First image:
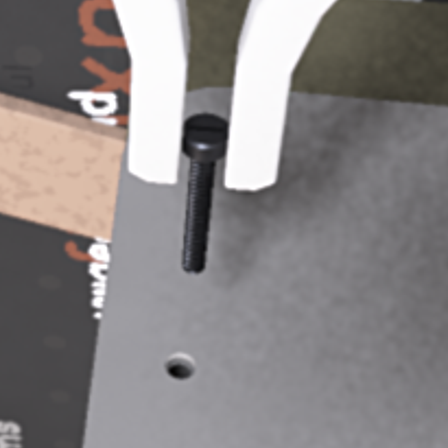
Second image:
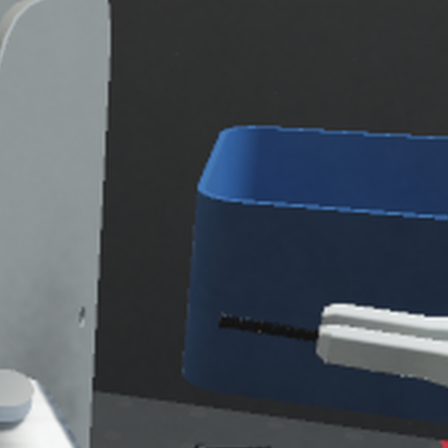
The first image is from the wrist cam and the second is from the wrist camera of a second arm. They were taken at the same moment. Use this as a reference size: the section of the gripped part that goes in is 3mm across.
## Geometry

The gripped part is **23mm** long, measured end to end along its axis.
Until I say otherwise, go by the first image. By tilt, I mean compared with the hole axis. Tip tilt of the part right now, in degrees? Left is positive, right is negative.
-2°
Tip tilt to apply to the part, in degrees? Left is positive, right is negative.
+2°
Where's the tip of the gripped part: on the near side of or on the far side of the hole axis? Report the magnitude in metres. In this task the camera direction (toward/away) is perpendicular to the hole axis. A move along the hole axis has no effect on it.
Near side, 0.003 m
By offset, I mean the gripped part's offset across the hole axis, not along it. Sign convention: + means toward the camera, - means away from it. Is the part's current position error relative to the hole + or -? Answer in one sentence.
The error is +.
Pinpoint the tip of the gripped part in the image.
(193, 266)
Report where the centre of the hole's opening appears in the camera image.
(180, 366)
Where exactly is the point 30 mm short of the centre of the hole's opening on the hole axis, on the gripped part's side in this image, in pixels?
(199, 227)
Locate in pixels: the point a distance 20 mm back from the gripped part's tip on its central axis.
(204, 150)
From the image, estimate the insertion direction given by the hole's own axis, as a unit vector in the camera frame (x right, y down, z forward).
[-0.01, 0.61, 0.79]
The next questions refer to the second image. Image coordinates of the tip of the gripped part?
(219, 320)
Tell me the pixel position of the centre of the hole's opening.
(82, 317)
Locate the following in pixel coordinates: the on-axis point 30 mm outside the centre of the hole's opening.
(236, 339)
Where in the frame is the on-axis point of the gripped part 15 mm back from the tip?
(302, 334)
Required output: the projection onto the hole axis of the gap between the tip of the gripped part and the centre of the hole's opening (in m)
0.027 m
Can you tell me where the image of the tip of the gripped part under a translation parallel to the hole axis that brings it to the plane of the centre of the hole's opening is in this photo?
(83, 301)
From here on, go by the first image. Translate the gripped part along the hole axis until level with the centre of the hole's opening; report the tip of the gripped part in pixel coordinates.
(177, 386)
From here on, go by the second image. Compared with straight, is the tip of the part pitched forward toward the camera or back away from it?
The tip is pitched forward toward the camera.
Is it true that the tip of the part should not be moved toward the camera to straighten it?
Yes
